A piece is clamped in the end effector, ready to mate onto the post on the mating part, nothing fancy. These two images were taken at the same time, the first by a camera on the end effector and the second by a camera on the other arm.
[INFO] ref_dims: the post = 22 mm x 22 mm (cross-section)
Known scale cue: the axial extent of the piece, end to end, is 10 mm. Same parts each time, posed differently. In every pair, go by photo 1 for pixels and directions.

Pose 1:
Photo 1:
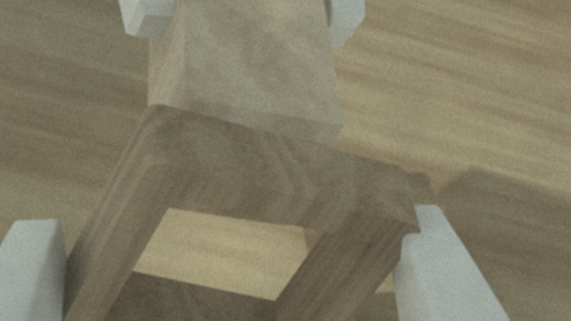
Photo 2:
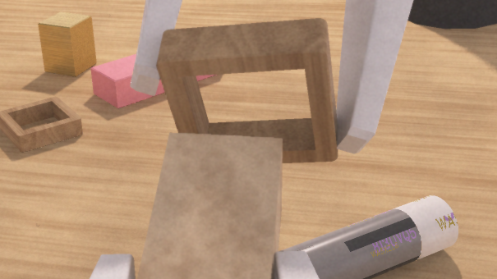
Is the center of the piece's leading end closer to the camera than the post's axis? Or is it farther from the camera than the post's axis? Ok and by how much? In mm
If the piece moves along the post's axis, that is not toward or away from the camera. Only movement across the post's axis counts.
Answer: Closer, 4.5 mm

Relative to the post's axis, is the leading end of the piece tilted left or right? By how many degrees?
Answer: Left, 2 degrees
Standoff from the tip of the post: 11.4 mm

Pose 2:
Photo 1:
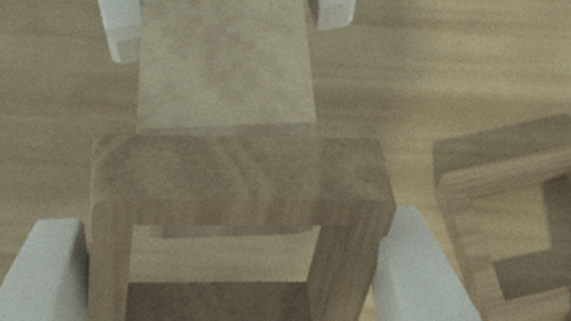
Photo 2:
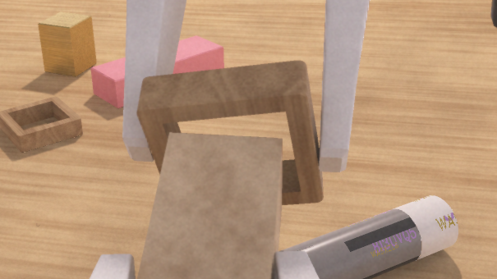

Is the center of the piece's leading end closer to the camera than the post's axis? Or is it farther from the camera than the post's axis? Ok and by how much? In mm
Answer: Farther, 1.8 mm

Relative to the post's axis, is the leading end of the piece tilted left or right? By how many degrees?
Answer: Left, 3 degrees
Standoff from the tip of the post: 3.4 mm

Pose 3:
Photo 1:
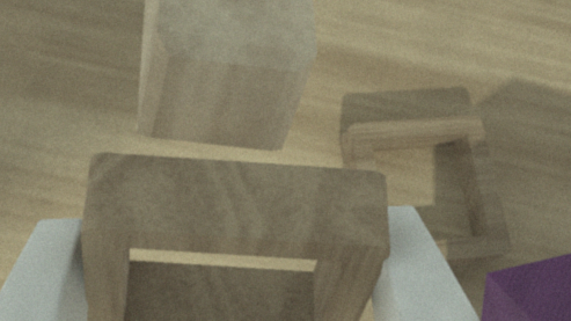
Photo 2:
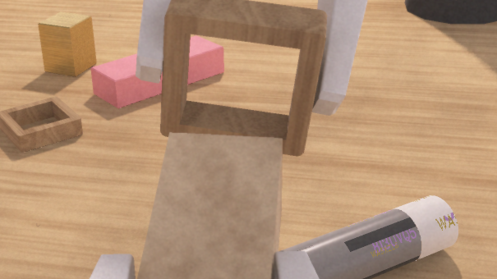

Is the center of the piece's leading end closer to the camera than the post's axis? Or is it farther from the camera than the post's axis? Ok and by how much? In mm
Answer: Closer, 1.8 mm

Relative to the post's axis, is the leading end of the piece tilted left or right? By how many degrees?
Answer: Right, 2 degrees
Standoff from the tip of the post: 20.9 mm

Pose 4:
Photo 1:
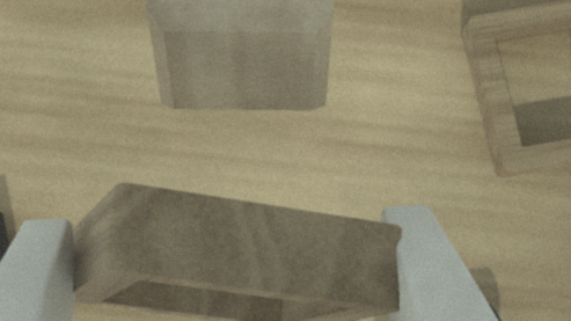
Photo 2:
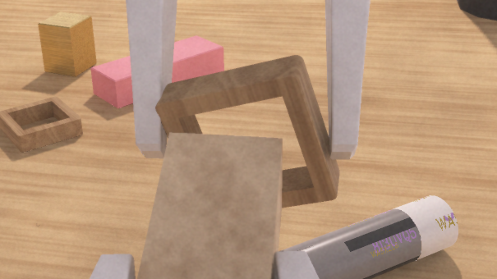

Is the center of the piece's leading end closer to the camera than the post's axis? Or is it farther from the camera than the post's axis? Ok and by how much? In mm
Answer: Farther, 12.7 mm

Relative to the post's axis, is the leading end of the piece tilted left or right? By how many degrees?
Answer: Right, 3 degrees
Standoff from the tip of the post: 15.0 mm
